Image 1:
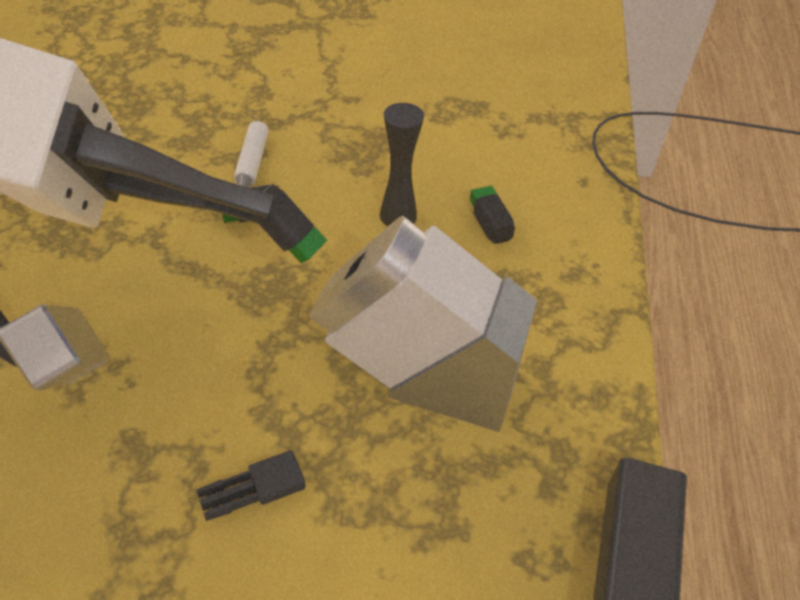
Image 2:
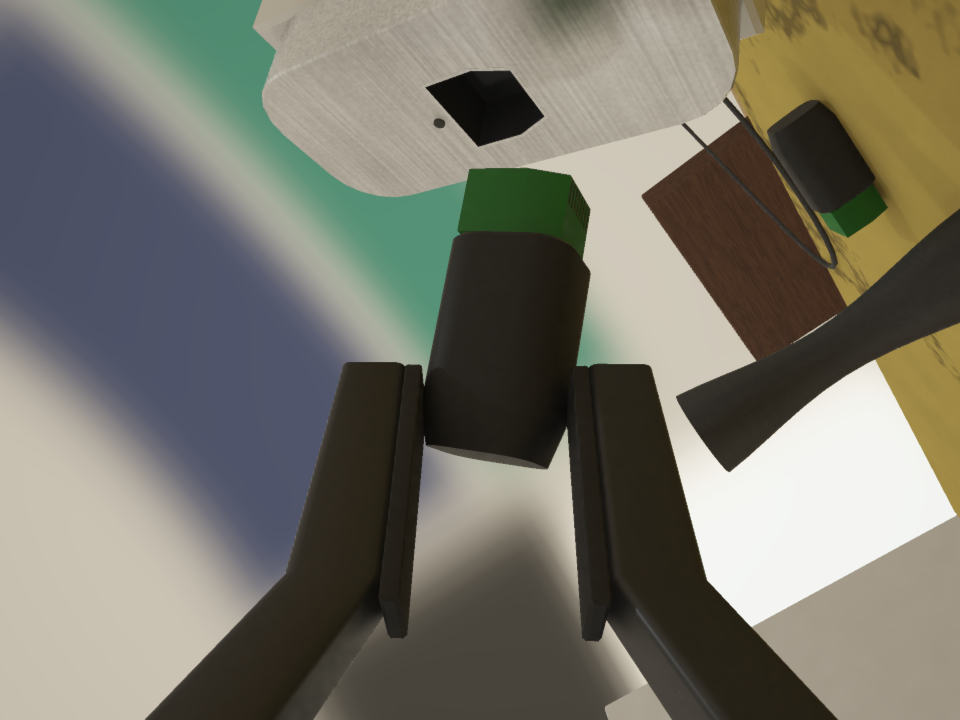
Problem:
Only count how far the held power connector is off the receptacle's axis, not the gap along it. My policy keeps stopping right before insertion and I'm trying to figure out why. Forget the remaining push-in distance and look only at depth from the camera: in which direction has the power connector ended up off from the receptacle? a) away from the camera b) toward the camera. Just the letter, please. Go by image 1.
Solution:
a

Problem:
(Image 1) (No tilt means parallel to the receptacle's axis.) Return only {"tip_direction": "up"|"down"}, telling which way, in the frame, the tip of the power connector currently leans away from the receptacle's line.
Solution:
{"tip_direction": "down"}

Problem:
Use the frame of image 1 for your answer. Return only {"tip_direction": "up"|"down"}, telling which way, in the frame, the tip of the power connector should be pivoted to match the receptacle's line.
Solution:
{"tip_direction": "up"}

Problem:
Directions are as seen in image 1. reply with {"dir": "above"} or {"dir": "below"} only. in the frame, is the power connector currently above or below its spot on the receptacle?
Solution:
{"dir": "below"}

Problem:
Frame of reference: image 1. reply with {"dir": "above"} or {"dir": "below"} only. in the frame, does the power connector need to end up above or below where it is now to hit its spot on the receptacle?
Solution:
{"dir": "above"}

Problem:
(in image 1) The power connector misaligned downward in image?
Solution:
Yes
